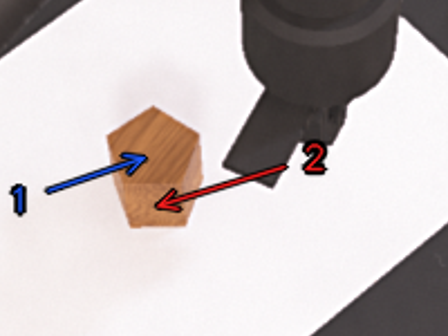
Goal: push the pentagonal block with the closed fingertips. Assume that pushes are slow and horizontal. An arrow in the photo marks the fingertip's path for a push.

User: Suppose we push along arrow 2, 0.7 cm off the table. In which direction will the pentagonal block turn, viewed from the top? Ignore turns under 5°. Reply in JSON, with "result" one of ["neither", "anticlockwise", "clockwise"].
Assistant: {"result": "clockwise"}
